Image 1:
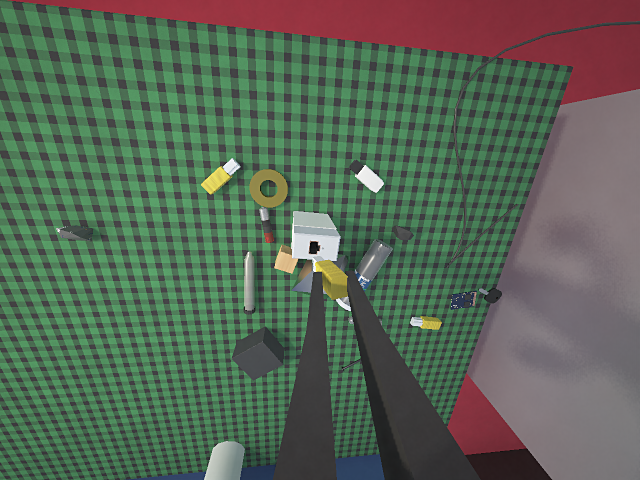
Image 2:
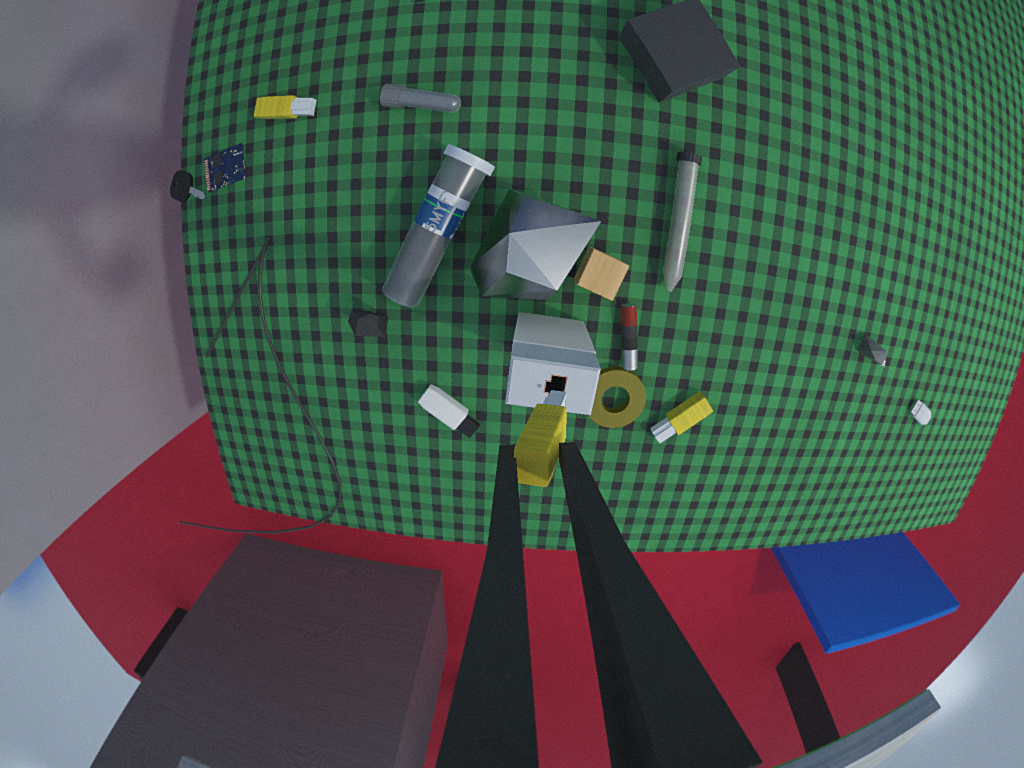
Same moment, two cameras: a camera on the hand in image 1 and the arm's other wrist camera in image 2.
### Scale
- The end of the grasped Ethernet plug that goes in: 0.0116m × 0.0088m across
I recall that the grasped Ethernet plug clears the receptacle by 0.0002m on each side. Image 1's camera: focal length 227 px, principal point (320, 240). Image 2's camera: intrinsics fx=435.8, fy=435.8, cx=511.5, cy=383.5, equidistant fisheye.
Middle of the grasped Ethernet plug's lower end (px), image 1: (316, 262)
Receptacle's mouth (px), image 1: (313, 247)
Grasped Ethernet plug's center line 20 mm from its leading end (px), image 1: (325, 272)
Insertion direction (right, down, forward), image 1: [-0.11, -0.33, 0.94]
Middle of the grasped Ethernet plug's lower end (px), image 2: (558, 403)
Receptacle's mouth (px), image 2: (557, 388)
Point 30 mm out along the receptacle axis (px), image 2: (560, 416)
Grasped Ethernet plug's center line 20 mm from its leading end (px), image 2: (548, 427)
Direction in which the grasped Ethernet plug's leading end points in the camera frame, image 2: [0.29, -0.43, 0.86]
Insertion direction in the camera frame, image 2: [0.06, -0.38, 0.92]
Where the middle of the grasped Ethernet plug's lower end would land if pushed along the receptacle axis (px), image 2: (556, 381)
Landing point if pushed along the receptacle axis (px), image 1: (314, 251)
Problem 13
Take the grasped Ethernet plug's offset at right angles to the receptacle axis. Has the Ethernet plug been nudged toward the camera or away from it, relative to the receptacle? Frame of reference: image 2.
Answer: Toward it
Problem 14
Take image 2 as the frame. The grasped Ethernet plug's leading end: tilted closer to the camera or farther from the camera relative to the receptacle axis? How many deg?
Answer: 2.3 degrees closer
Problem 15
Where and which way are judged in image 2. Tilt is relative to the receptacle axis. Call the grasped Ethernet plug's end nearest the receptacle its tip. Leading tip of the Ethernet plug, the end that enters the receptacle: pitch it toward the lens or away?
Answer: Away
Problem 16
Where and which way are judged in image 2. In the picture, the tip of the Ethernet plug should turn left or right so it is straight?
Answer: left
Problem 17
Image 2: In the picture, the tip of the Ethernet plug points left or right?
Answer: right
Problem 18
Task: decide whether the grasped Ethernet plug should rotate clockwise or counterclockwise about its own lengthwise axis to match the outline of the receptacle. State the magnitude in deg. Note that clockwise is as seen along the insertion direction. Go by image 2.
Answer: 8.3 degrees clockwise
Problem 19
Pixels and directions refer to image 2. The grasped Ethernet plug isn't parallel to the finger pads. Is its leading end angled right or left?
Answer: Right
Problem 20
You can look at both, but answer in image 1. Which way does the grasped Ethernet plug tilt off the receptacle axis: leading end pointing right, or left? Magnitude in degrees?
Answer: 13.8 degrees left
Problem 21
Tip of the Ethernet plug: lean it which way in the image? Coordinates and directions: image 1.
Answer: Right
